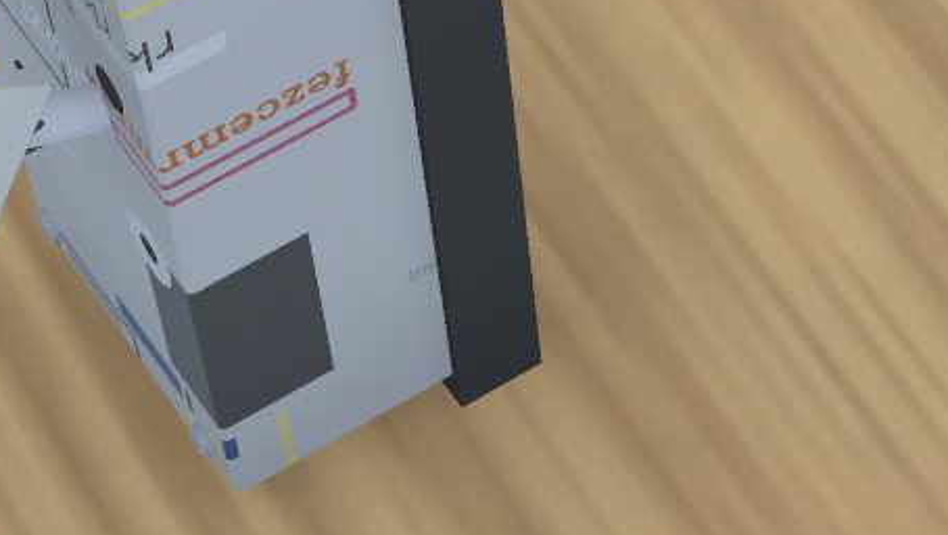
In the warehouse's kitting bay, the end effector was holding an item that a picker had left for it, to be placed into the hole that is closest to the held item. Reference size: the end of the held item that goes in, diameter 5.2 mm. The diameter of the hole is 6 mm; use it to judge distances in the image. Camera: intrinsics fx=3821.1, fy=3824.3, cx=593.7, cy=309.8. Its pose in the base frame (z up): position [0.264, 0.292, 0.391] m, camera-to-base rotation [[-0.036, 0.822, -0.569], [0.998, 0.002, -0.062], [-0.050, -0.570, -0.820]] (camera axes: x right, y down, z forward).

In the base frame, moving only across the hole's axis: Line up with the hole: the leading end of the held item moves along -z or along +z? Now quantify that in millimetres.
+z, 1.7 mm
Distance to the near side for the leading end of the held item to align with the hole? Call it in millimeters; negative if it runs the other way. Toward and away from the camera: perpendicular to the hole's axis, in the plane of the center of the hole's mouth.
1.3
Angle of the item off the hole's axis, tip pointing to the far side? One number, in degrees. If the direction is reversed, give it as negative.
-2
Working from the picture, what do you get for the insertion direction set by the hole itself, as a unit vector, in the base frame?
[-0.58, 0.82, 0.00]
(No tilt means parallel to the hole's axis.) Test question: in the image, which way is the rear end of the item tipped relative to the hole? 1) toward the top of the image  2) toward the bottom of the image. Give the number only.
1
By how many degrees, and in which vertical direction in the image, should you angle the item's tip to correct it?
13° up
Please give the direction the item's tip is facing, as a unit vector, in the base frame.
[-0.40, 0.91, -0.10]
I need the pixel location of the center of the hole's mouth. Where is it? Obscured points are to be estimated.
(109, 89)
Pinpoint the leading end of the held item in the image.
(100, 105)
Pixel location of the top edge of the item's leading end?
(94, 81)
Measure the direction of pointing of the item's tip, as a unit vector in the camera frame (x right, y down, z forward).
[0.93, -0.27, 0.25]
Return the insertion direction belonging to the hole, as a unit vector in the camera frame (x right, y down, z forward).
[0.84, -0.47, 0.28]
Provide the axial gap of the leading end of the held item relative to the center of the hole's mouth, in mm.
1.4 mm
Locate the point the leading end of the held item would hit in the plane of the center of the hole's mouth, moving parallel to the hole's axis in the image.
(112, 99)
